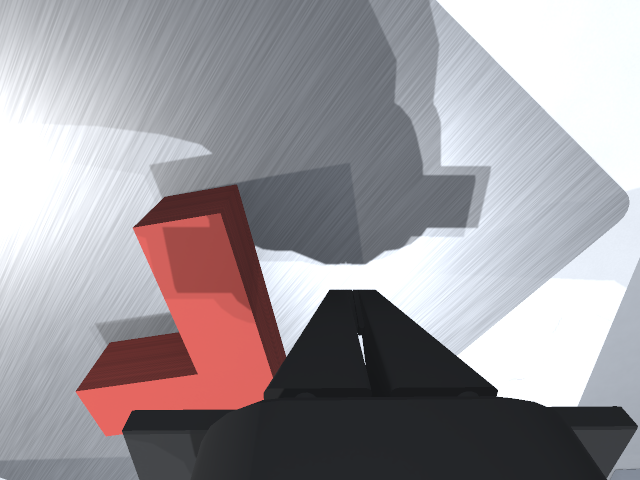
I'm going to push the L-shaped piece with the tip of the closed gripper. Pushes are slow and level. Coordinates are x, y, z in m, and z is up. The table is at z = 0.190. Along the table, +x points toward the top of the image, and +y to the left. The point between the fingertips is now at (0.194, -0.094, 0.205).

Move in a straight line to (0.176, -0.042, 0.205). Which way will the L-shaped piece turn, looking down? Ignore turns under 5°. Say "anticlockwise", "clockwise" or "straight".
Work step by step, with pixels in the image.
The push goes from (352, 293) to (225, 330).
In the image, it goes mostly left.
The center of mass is at (202, 336).
The push's line passes through the center of mass.
Pushing left, through the center of mass, slides it with almost no turn.
Answer: straight
